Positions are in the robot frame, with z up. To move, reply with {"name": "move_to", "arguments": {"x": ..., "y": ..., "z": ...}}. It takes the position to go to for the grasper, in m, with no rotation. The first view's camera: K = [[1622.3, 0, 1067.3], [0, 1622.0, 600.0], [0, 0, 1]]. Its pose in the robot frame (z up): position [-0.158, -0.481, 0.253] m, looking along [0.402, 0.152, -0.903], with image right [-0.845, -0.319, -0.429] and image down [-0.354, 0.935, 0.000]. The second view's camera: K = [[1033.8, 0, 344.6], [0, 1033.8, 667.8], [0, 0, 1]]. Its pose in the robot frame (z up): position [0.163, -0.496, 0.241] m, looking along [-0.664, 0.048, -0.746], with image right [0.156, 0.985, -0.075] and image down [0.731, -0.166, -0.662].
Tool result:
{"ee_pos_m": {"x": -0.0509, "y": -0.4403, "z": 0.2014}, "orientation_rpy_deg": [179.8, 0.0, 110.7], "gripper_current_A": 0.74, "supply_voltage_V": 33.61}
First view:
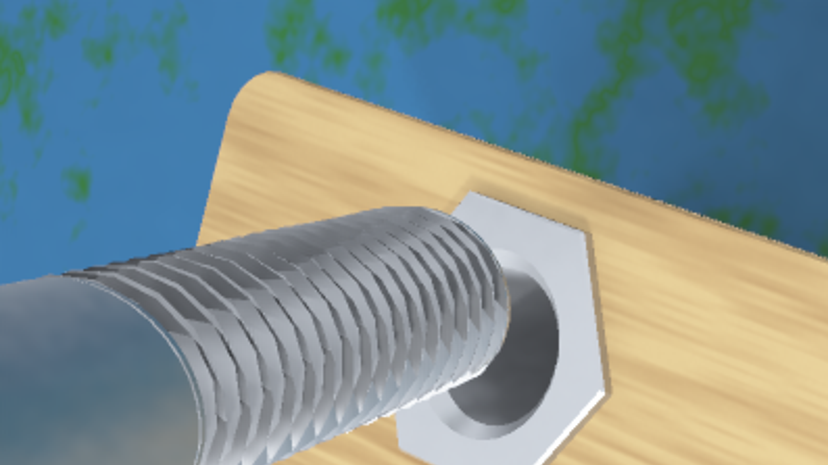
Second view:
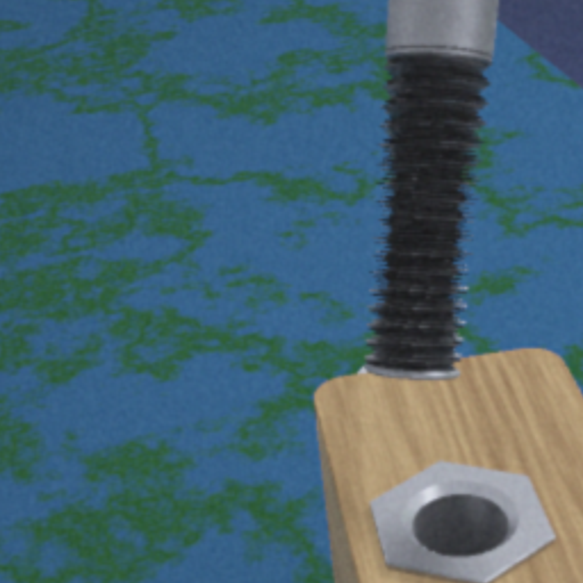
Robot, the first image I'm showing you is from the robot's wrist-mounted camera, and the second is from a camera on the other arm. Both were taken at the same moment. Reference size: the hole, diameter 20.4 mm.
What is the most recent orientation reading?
[179.8, 0.0, 110.7]
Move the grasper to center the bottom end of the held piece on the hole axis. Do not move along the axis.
{"name": "move_to", "arguments": {"x": -0.0349, "y": -0.4338, "z": 0.2014}}
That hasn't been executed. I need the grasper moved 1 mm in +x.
{"name": "move_to", "arguments": {"x": -0.0499, "y": -0.4403, "z": 0.2014}}
